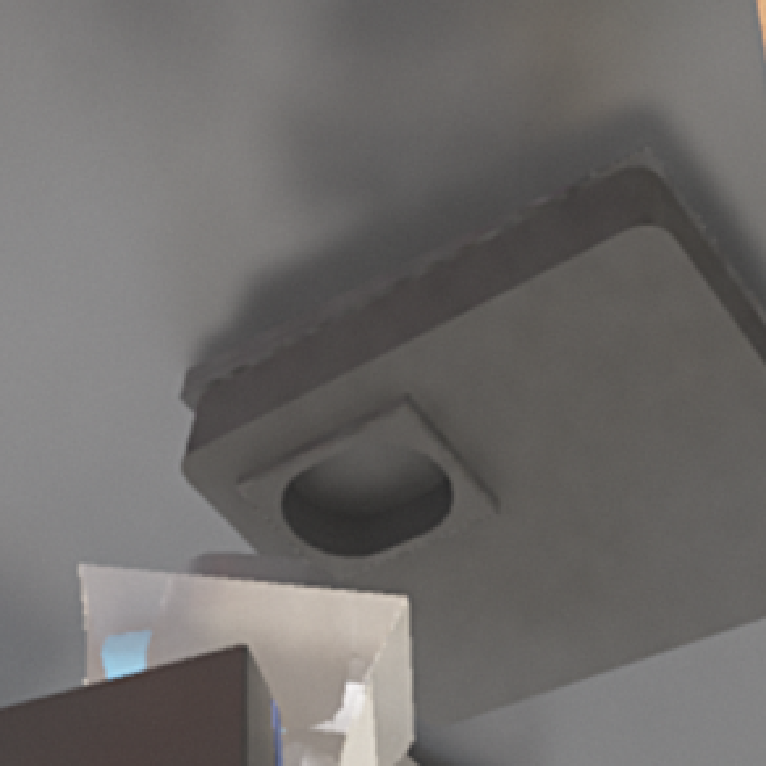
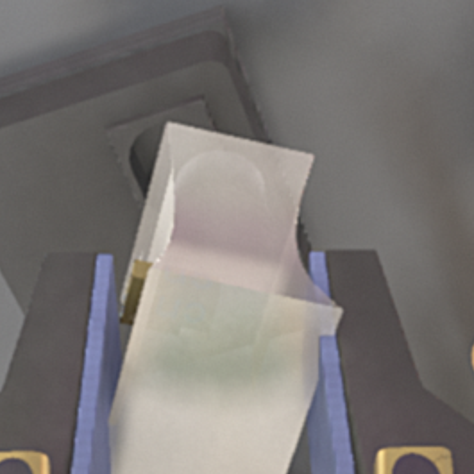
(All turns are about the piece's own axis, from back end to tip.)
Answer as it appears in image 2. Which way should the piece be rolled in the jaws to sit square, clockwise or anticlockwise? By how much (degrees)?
Anticlockwise, 14 degrees
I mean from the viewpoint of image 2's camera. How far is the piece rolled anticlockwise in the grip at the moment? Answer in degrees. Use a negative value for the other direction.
-14
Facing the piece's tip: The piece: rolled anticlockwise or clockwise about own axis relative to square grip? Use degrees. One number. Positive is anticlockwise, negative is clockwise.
14
